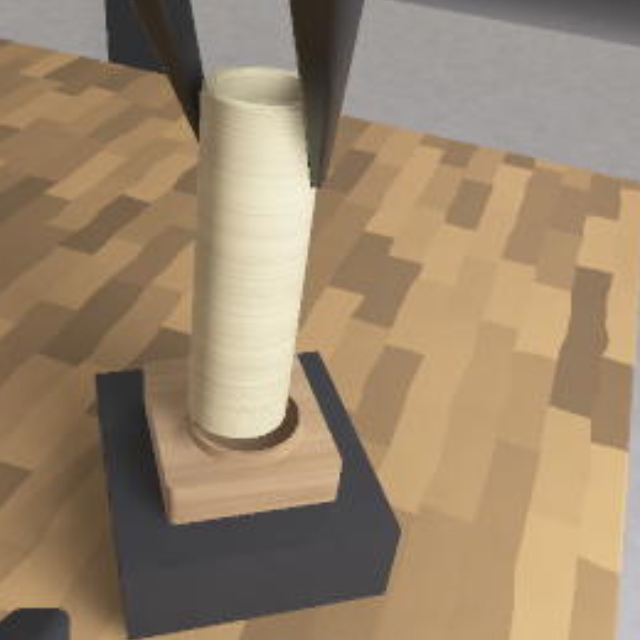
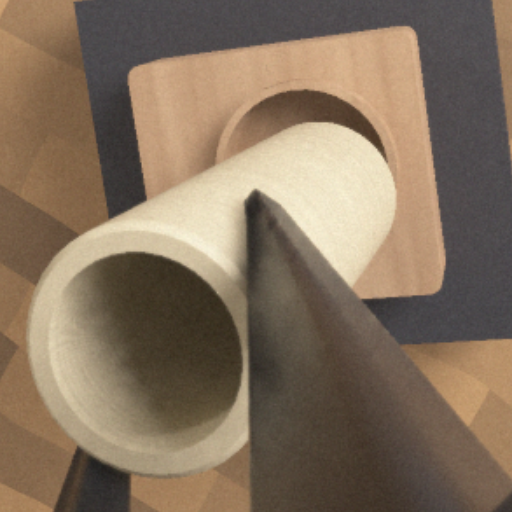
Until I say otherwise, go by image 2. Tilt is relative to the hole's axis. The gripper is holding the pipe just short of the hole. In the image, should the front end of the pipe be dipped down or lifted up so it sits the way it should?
up
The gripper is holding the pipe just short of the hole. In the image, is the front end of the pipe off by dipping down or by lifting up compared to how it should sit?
down
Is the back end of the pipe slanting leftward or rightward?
It slants leftward.
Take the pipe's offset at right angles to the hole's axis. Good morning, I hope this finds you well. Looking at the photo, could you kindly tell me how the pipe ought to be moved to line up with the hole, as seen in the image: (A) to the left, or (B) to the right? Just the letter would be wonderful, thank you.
A
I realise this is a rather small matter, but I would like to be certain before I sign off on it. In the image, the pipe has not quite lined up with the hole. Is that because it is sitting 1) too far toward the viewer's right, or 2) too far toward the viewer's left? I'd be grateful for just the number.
1
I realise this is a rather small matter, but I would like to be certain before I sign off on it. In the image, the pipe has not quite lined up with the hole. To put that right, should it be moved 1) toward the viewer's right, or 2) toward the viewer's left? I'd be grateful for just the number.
2
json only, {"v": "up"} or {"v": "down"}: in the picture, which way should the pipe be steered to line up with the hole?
{"v": "up"}
